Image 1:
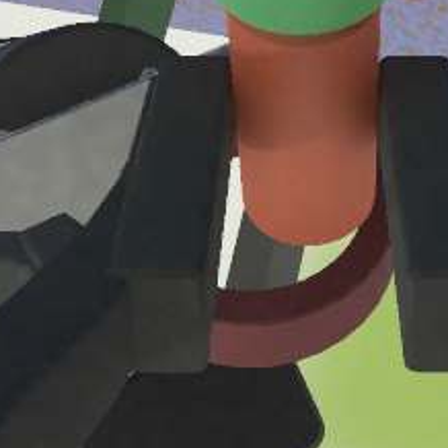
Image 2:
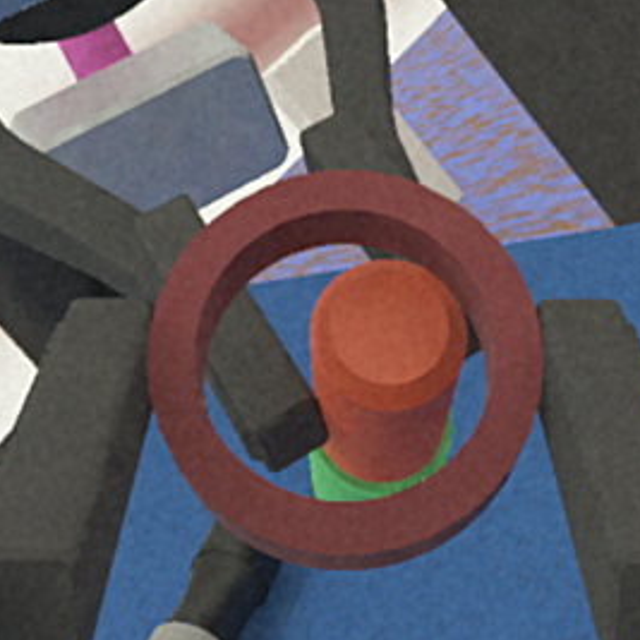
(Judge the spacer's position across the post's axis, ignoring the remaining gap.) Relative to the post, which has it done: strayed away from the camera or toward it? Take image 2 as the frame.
toward

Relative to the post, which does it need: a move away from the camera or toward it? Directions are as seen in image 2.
away

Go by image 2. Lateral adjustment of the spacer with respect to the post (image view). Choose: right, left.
Right

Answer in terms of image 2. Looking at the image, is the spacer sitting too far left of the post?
Yes
